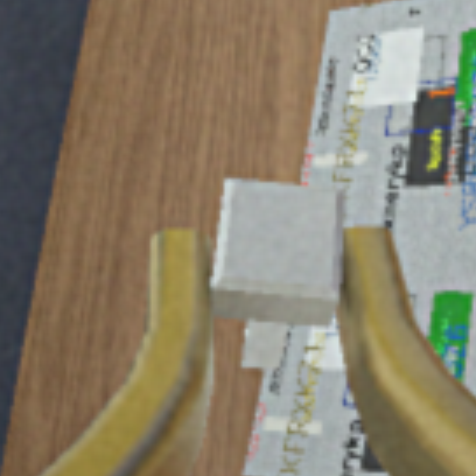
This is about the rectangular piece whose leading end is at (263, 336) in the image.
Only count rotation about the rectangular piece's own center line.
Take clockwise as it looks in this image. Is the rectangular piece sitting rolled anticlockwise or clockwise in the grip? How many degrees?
clockwise, 7°
